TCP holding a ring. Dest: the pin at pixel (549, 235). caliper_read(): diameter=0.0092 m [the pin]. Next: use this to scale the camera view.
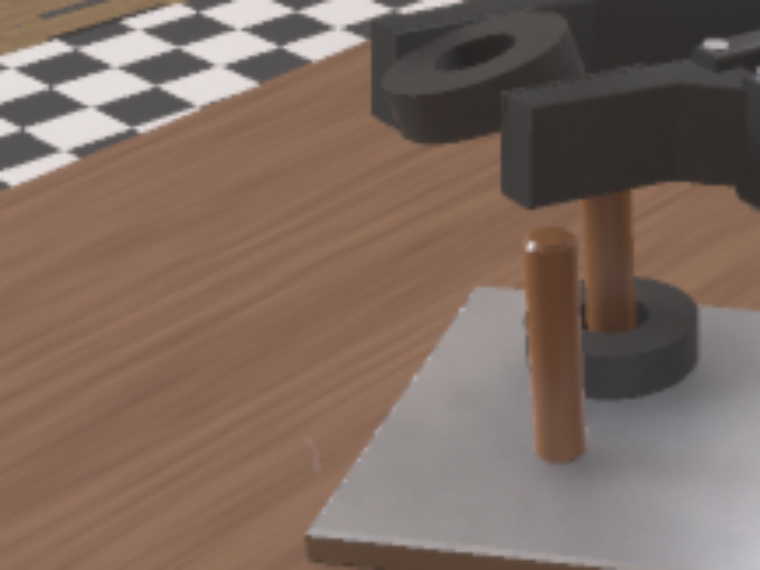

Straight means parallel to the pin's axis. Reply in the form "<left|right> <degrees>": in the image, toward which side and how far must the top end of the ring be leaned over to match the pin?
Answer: right 15
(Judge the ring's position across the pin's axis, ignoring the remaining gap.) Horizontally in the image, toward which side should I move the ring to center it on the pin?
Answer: The right.
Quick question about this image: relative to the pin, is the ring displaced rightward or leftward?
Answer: It's displaced leftward.
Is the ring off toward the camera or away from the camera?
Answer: away from the camera
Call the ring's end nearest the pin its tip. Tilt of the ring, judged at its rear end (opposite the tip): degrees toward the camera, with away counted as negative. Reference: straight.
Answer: -3°
